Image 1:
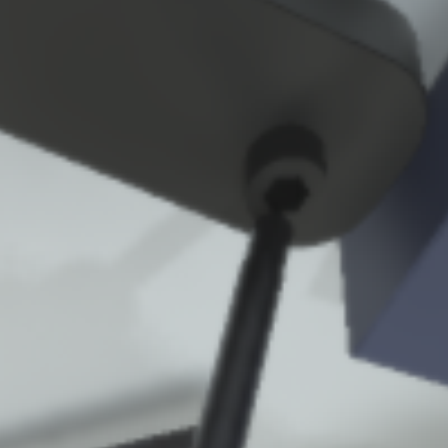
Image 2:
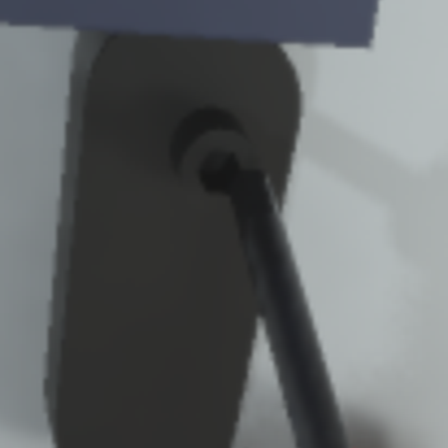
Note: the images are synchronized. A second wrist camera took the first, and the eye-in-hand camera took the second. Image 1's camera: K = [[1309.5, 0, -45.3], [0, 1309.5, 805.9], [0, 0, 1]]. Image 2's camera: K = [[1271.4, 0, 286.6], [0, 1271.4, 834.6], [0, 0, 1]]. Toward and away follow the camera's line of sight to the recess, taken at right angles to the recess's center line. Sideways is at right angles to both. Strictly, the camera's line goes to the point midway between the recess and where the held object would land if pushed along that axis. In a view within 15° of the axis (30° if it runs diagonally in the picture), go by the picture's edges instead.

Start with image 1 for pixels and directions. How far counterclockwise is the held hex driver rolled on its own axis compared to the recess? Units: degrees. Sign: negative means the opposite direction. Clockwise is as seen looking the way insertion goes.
10

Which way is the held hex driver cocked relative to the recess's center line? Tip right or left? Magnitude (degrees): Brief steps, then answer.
Tip at [272, 229]
30 mm back along its center line: [238, 365]
If it were straight, that would be at [279, 383]
The difference has a component of 39.6 px left
At about 8.19 px/mm, that's 39.6 / 8.19 = 4.8 mm
Its rear end leans asin(4.8 / 30) = 9° that way, so its tip points right
Answer: 9° right

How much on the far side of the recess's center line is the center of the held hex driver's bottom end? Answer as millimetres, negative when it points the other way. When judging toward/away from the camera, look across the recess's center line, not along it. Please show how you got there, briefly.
Image 1: tip at [272, 229], recess at [286, 195]
Image 2: tip at [249, 186], recess at [220, 172]
Let g be the gap along the axis, d the offset away from image 1's camera, and s the offset to the right in image 1
s ≈ -2.1 mm
In image 1 it looks 4.0 mm out along the axis: 0.59 g + 0.81 d + 0.01 s = 4.0
In image 2 it looks 2.8 mm across the axis (right is positive): 1.0 d + 0.02 s = 2.8
Solving: g = 2.9 mm, d = 2.8 mm
Answer: 2.8

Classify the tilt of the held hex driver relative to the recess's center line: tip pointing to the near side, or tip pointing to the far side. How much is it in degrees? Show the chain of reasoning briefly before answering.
Tip at [272, 229]
30 mm back along its center line: [238, 365]
If it were straight, that would be at [279, 383]
The difference has a component of 20.1 px to the near side
At about 6.12 px/mm, that's 20.1 / 6.12 = 3.3 mm
Its rear end leans asin(3.3 / 30) = 6° that way, so its tip points to the far side
Answer: 6° to the far side

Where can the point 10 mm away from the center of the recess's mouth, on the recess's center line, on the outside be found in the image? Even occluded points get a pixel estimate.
[289, 243]

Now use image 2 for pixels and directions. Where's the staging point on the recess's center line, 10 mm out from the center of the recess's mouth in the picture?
[235, 205]

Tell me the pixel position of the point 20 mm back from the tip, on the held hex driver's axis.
[277, 284]

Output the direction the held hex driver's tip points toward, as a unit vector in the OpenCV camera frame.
[-0.19, -0.86, 0.46]

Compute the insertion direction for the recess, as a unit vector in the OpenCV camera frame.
[-0.23, -0.75, 0.62]

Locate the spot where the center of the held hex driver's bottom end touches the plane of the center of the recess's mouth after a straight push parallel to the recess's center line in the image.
[244, 176]

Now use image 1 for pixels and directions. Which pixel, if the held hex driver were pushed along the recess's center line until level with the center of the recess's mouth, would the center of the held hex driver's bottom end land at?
[271, 215]

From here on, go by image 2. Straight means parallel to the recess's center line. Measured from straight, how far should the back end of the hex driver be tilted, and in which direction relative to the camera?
9°, toward the camera

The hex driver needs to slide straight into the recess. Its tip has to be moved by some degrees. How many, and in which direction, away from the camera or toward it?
9 degrees, away from the camera.
